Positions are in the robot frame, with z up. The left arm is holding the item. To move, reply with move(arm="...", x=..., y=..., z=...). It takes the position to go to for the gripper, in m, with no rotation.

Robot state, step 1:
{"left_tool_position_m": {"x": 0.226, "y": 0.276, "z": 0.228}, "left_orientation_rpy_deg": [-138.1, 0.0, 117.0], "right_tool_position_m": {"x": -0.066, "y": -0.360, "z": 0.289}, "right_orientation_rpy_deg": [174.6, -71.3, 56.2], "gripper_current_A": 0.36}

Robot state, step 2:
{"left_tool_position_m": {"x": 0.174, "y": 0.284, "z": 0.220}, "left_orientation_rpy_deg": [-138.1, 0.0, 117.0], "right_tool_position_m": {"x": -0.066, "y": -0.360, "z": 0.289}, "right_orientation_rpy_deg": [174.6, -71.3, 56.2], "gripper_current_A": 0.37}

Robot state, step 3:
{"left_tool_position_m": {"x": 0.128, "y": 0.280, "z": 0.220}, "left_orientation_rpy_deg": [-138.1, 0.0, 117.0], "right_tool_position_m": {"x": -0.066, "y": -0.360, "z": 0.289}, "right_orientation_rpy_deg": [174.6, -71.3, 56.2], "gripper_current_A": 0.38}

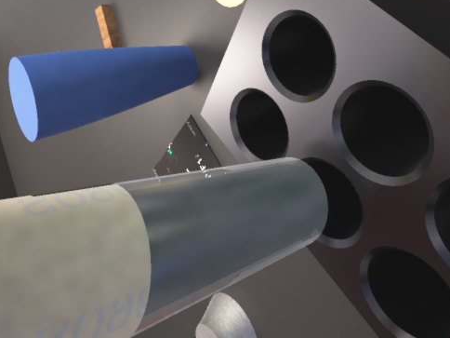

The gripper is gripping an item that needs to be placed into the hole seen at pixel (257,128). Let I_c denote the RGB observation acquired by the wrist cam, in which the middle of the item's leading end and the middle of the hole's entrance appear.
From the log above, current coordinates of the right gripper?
{"x": -0.066, "y": -0.360, "z": 0.289}
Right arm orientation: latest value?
[174.6, -71.3, 56.2]
